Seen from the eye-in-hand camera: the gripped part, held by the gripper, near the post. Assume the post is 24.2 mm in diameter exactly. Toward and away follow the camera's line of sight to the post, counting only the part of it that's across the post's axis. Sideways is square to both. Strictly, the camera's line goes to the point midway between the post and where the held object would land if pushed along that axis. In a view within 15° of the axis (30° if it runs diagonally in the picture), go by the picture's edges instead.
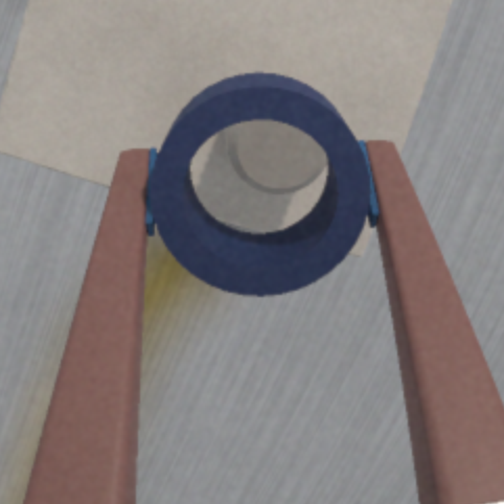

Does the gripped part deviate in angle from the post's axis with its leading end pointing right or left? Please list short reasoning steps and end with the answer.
Leading end at (259, 168)
10 mm back along its center line: (259, 182)
If it were straight, that would be at (264, 183)
The difference has a component of 3.6 px left
At about 5.3 px/mm, that's 3.6 / 5.3 = 0.7 mm
Its back end leans asin(0.7 / 10) = 4° that way, so its leading end points right
So: Right
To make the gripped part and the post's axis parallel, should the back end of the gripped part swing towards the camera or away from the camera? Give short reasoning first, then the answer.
If it were straight, the gripped part would be seen about 17° from end-on
It's seen about 15° from end-on
Its back end leans 17 - 15 = 2° towards the camera, so its leading end points away from the camera
So: Away
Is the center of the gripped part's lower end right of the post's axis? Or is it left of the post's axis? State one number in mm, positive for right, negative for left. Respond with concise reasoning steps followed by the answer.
Leading end at (259, 168), post at (281, 146)
Gap along the axis ≈ 17.7 mm
Pushed straight on, it lands at (251, 147)
Its miss has a component of 28.0 px left
Scale that way ≈ 4.44 px/mm
Offset = 28.0 / 4.44 = 6.3 mm
So: -6.3
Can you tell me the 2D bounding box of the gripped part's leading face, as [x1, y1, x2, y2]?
[162, 72, 355, 259]
